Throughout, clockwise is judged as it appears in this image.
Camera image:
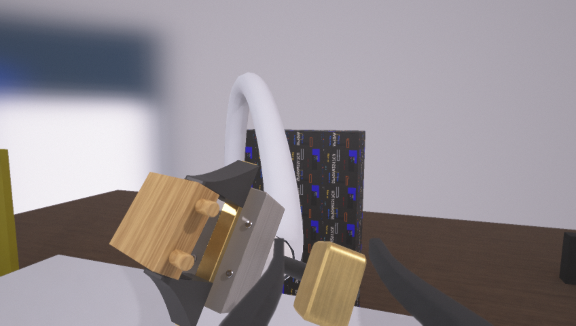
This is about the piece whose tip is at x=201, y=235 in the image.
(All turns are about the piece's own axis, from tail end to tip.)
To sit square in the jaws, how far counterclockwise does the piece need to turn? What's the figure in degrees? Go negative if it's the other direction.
4
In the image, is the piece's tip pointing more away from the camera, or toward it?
toward
